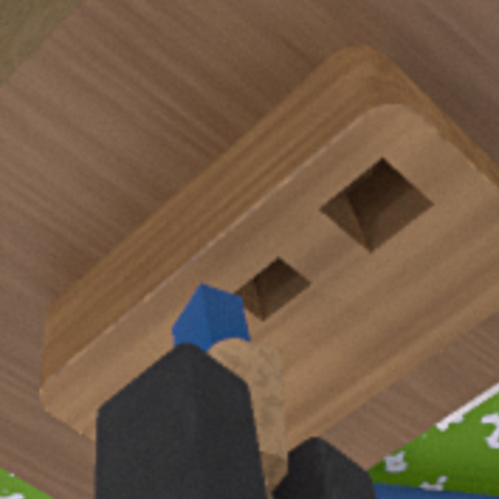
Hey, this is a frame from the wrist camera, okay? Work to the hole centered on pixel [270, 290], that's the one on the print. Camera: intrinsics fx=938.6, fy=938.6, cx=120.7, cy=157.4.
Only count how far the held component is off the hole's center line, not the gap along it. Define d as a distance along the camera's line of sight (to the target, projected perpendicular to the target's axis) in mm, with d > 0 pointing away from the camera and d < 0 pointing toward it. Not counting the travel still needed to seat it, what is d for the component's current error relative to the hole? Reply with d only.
-6
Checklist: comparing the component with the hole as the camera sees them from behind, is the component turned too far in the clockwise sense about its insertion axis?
No
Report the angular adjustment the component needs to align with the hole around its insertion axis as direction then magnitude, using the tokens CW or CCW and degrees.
CW 18
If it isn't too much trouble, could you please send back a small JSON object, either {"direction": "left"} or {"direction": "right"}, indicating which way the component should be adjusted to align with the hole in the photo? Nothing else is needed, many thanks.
{"direction": "right"}
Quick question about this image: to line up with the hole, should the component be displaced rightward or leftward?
It should be displaced rightward.
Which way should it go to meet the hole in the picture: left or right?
Right
